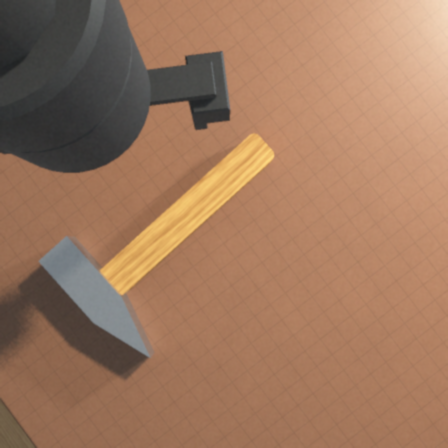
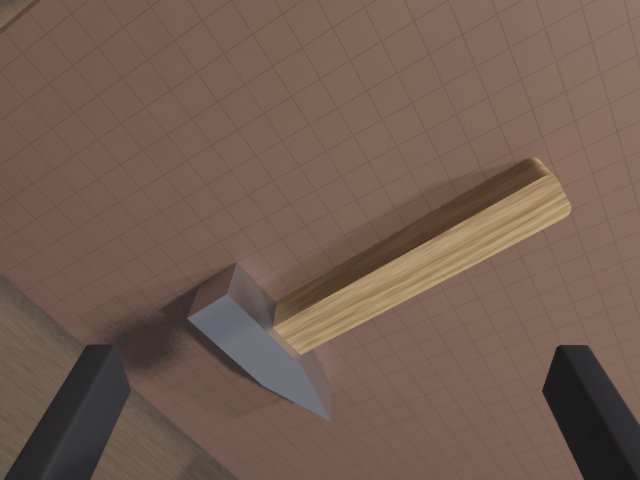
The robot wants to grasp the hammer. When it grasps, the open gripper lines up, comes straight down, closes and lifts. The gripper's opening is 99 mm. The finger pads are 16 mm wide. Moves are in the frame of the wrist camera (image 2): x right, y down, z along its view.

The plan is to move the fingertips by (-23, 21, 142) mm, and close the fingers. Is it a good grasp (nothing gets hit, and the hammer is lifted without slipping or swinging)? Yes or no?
Yes

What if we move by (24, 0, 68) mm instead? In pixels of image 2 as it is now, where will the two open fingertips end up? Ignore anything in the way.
(261, 320) and (524, 320)

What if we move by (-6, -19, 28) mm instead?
(142, 277) and (480, 276)

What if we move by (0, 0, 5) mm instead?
(133, 363) and (538, 364)
